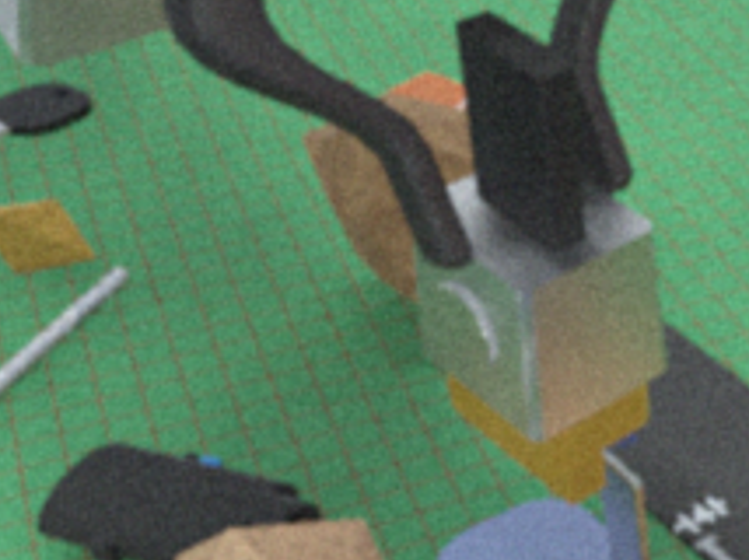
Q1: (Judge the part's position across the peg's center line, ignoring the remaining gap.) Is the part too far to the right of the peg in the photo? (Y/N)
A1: N
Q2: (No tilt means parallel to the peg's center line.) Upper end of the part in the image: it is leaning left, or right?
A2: right
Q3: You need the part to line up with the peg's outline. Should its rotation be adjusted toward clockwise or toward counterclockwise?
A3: It should be adjusted toward clockwise.
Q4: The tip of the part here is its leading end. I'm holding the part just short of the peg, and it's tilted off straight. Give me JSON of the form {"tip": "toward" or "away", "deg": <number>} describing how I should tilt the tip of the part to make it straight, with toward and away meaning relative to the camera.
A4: {"tip": "toward", "deg": 4}
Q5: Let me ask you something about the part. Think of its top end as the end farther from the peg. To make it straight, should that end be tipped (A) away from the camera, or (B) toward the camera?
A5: A
